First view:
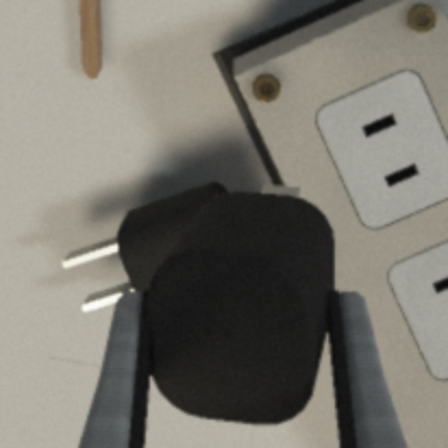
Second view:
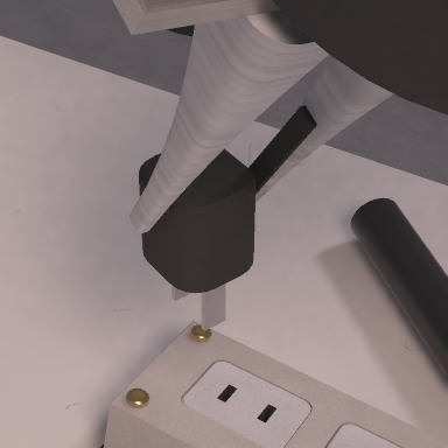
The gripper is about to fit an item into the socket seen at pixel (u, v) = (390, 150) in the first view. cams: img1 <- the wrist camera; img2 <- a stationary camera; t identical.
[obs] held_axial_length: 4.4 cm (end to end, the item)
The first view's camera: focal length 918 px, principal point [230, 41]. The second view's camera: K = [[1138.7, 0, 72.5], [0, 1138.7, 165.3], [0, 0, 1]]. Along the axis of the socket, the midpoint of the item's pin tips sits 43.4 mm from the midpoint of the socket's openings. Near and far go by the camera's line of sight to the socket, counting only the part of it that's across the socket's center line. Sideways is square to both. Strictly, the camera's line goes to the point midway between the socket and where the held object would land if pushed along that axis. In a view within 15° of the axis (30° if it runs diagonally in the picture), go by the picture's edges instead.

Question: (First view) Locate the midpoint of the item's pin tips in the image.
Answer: [282, 223]
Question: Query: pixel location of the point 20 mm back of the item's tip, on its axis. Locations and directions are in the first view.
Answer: [261, 268]
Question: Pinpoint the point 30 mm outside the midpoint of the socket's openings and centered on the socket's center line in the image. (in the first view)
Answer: [417, 192]
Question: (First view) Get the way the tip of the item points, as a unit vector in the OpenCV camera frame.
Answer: [0.21, -0.16, 0.96]
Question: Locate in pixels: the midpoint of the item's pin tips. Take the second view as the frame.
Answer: [198, 310]
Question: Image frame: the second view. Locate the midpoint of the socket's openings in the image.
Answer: [246, 403]
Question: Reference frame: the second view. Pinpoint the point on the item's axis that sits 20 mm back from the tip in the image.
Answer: [197, 251]
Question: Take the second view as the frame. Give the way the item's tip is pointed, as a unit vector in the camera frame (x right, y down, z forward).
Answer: [0.08, 0.79, 0.61]
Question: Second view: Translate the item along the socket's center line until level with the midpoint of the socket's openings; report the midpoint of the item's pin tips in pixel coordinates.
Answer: [173, 435]
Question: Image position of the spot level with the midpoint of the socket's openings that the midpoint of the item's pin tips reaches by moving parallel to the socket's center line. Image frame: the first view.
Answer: [271, 157]
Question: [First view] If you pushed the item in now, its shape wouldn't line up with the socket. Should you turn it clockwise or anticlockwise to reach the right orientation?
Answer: Turn it anticlockwise.
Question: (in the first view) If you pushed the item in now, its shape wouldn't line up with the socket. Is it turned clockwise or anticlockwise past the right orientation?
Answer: It's turned clockwise past it.
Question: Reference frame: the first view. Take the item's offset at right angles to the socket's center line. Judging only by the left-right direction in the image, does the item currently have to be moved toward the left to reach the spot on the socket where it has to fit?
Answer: No
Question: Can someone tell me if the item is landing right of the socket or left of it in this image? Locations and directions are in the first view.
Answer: It's landing left of it.
